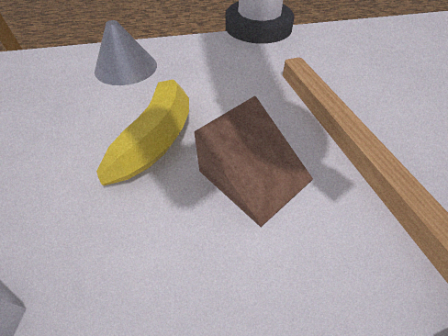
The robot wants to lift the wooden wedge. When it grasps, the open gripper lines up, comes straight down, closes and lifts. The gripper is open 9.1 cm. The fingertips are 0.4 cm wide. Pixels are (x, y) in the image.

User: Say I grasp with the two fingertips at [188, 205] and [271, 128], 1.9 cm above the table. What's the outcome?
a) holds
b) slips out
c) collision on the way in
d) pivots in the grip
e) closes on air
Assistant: a
